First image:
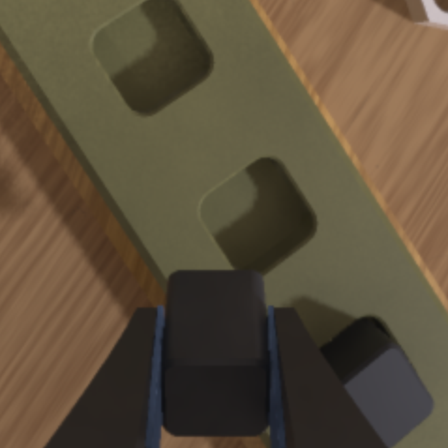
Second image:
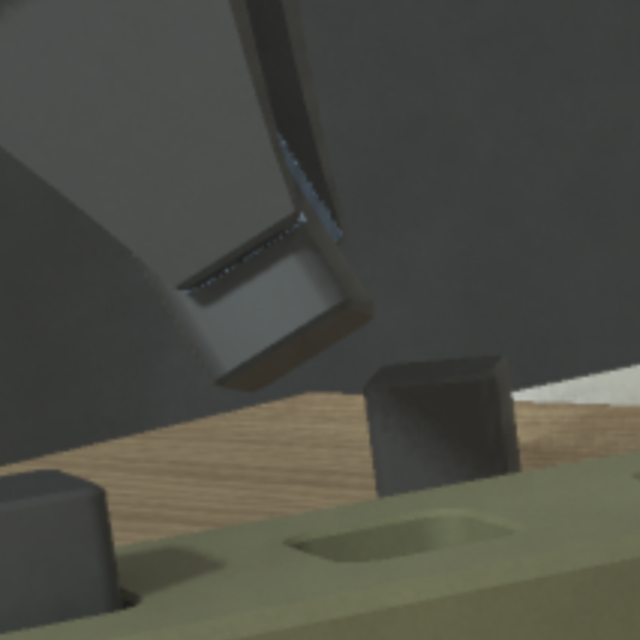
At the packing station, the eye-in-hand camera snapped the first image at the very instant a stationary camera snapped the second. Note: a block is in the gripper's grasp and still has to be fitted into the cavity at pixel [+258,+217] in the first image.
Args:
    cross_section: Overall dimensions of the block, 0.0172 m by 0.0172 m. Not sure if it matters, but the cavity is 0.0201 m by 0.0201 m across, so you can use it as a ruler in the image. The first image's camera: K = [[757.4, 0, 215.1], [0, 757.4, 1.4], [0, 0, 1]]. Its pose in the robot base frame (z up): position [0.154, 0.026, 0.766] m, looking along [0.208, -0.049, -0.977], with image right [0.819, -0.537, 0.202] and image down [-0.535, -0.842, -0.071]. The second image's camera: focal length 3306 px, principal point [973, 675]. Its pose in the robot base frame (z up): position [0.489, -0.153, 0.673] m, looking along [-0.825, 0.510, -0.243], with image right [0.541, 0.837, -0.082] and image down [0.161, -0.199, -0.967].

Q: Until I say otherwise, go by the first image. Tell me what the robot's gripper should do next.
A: Swing the block's rear end 10 degrees right and 27 degrees up in the image, pivoting on its leading end. Roll it 30 degrees counterclockwise, as seen from its rear end. Move the block 13 mm right and 11 mm up in the image. Then guide it straight in.
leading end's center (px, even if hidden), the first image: [215, 303]
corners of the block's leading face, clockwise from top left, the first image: [171, 270], [259, 270], [257, 335], [173, 335]
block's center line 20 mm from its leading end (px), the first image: [215, 400]
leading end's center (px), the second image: [299, 351]
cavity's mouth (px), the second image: [403, 534]
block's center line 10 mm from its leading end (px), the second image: [249, 271]
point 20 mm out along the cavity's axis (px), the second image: [379, 344]
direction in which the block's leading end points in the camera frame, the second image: [0.53, 0.85, 0.03]
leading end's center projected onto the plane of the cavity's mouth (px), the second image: [322, 518]
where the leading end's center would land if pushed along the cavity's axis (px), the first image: [197, 275]
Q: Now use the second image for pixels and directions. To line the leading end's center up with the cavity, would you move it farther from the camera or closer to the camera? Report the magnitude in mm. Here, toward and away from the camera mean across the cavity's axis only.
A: closer, 15 mm
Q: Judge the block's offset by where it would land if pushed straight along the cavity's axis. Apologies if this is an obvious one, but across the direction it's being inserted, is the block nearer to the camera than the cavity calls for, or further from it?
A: further
